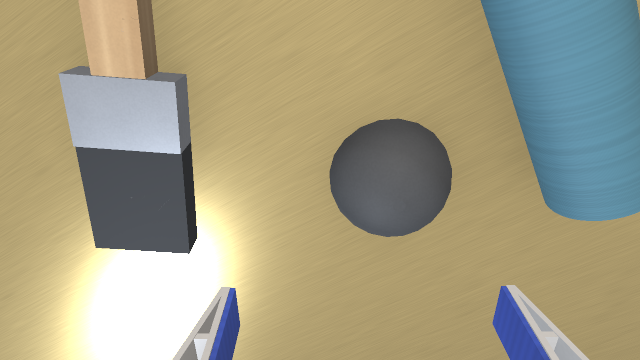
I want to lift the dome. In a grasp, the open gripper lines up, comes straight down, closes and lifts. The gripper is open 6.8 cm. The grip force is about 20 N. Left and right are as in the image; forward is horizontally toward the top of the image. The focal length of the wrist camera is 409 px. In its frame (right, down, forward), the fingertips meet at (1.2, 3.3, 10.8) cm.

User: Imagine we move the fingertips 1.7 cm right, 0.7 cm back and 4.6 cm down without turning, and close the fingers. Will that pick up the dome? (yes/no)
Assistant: no
